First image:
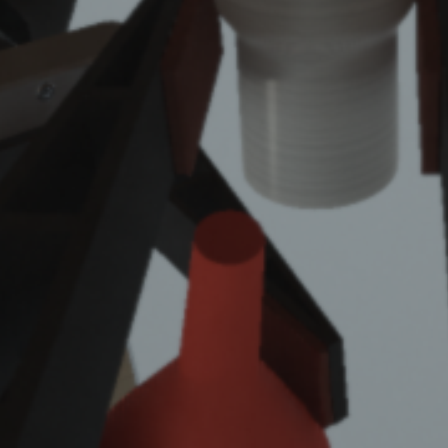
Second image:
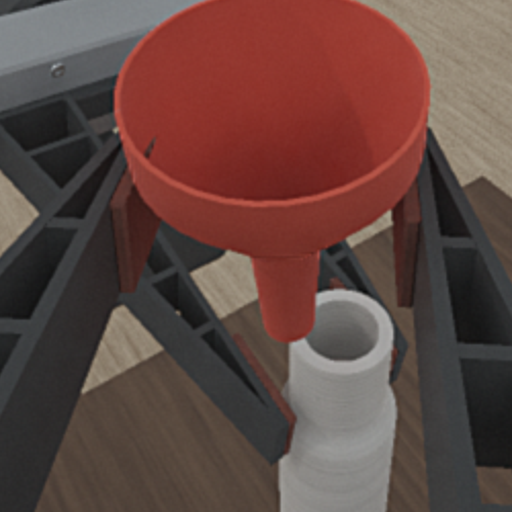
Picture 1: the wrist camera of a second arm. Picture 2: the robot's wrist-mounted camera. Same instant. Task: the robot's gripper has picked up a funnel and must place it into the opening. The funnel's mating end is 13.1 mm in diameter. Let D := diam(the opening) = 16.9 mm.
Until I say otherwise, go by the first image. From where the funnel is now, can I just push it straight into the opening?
No. Swing the funnel's tail end 7 degrees right and 9 degrees towards the camera, pivoting on its tip. Move the funnel 13.8 mm right and 1.8 mm towards the camera. Then push it straight in.
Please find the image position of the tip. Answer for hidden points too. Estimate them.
(229, 237)
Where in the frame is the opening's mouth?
(320, 161)
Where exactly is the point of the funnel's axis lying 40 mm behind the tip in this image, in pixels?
(213, 416)
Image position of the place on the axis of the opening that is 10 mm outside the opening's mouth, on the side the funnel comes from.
(322, 220)
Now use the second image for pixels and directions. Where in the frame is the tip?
(289, 318)
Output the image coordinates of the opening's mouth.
(341, 329)
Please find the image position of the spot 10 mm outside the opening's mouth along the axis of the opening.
(343, 297)
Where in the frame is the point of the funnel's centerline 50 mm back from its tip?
(278, 154)
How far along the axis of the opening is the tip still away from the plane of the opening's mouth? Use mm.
12.8 mm
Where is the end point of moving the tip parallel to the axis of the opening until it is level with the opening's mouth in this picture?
(289, 360)
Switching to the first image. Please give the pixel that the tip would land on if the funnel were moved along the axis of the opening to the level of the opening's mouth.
(225, 161)
